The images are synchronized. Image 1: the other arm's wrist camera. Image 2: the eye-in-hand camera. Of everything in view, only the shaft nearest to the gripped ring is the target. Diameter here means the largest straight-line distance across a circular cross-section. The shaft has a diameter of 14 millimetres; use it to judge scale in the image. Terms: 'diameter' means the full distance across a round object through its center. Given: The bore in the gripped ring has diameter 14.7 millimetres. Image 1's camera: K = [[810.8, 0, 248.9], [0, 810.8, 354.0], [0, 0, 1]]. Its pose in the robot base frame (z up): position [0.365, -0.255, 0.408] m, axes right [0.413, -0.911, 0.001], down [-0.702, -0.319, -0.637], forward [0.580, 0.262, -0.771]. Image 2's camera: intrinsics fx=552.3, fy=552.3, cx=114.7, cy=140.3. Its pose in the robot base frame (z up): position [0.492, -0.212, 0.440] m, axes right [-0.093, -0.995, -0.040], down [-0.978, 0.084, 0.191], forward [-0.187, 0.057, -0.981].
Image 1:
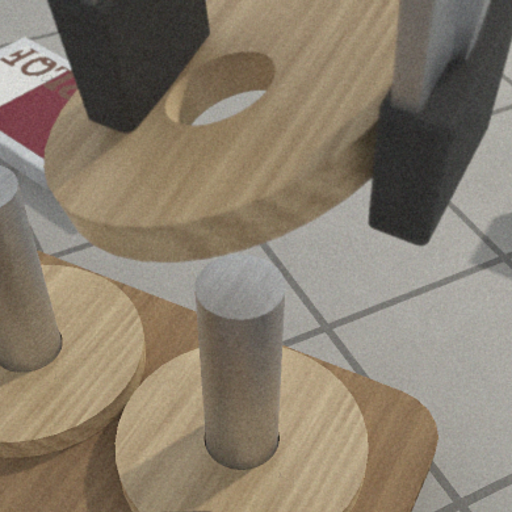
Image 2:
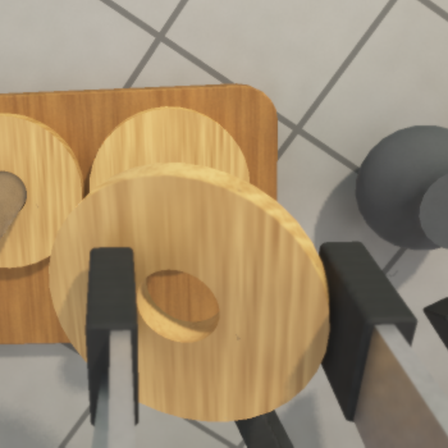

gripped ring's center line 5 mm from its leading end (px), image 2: (178, 303)
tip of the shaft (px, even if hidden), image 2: (179, 238)

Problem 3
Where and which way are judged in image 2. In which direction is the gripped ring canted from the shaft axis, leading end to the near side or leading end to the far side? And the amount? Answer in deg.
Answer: near side, 6°
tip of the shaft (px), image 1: (240, 285)
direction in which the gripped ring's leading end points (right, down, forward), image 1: [0.34, 0.61, 0.72]

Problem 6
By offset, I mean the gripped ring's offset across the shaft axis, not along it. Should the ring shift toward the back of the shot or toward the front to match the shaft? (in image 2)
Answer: Toward the back

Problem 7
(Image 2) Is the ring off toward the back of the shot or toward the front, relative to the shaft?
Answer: Toward the front
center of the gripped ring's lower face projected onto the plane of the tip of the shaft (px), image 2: (174, 233)
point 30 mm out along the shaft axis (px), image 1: (238, 118)
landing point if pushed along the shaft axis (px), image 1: (238, 278)
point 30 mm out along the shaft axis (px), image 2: (191, 299)
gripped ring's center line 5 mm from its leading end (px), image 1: (222, 93)
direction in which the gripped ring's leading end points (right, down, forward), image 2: [0.34, -0.33, 0.88]

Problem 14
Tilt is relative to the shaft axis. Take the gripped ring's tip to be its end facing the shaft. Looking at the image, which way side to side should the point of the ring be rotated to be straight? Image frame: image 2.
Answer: Left
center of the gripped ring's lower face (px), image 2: (184, 287)

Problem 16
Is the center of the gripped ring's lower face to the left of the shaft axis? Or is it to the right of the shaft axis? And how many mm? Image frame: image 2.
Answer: left, 1 mm
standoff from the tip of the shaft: 28 mm
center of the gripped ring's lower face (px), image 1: (236, 125)

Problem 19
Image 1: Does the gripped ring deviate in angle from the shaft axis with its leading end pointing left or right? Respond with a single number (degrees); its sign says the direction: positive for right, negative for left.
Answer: 20

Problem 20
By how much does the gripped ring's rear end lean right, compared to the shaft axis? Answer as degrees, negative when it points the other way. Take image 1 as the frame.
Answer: -20
